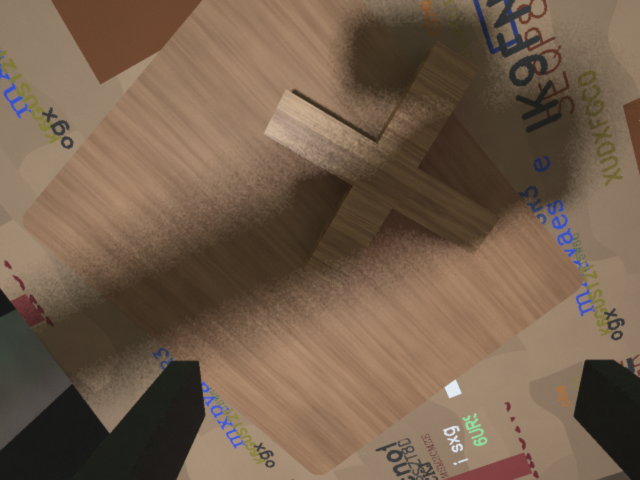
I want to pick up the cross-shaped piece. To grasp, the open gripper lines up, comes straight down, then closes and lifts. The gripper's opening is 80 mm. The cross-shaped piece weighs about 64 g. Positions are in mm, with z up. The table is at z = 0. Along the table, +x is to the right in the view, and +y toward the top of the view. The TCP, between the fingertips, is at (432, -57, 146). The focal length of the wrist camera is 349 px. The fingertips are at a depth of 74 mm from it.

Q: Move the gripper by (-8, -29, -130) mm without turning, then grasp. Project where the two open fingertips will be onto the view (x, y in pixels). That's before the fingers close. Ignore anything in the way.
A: (268, 284) and (403, 283)

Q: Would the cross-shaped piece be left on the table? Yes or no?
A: Yes

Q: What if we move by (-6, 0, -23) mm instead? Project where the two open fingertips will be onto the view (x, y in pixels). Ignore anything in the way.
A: (208, 334) and (497, 333)

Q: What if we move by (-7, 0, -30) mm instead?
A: (213, 322) and (484, 320)

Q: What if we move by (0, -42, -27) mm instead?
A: (242, 445) and (494, 445)

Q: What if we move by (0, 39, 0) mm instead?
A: (184, 212) and (619, 207)

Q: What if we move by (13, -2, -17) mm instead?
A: (272, 354) and (581, 353)

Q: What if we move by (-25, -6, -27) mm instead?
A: (150, 344) and (422, 343)

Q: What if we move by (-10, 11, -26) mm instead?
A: (196, 293) and (485, 291)
